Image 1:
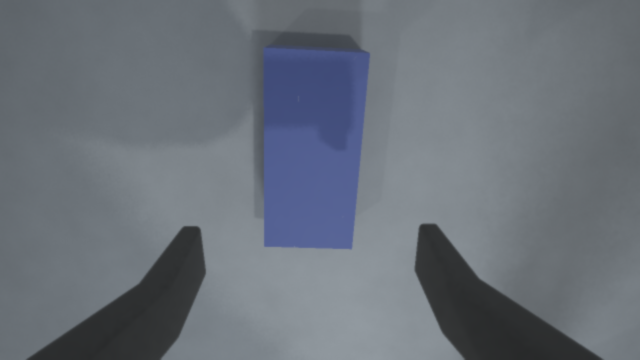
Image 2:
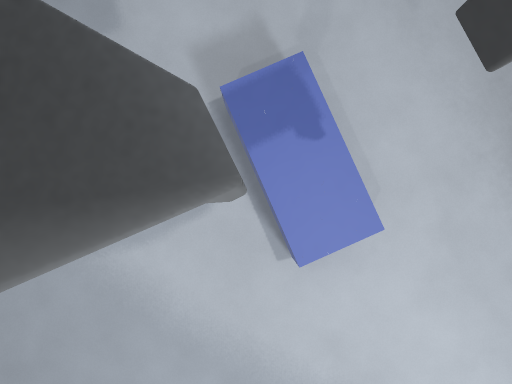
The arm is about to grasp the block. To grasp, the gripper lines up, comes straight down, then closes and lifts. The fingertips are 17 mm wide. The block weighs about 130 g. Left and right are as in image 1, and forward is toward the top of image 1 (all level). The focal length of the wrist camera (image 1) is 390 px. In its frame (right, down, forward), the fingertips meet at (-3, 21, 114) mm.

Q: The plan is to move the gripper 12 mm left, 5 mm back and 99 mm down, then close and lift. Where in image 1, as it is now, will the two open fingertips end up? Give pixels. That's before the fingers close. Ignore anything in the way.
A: (228, 159) and (344, 159)

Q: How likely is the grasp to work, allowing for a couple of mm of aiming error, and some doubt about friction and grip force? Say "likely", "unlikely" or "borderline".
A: unlikely

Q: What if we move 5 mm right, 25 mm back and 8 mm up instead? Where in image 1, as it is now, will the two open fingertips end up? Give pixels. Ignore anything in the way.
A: (224, 339) and (433, 335)

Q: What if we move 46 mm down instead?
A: (232, 189) and (387, 188)

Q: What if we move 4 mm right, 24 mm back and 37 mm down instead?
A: (242, 254) and (396, 252)

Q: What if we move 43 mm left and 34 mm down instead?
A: (108, 203) and (277, 201)

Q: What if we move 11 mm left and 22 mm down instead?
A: (187, 217) and (368, 216)

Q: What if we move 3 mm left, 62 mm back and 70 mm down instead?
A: (245, 282) and (365, 280)

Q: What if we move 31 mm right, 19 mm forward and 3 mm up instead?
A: (311, 193) and (541, 191)
